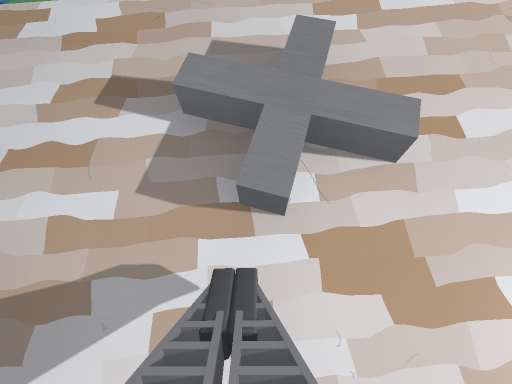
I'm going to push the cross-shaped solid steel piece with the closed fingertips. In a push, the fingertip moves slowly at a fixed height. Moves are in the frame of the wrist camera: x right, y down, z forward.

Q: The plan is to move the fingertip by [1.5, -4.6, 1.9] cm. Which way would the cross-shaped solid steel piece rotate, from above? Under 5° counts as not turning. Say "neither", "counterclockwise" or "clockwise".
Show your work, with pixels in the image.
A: The push goes from [236, 280] to [271, 166].
In the image, it goes mostly up.
The center of mass is at [291, 107]. Projected to the push's height, it's at [291, 102].
The push's line passes through the center of mass.
Pushing up, through the center of mass, slides it with almost no turn.
Answer: neither
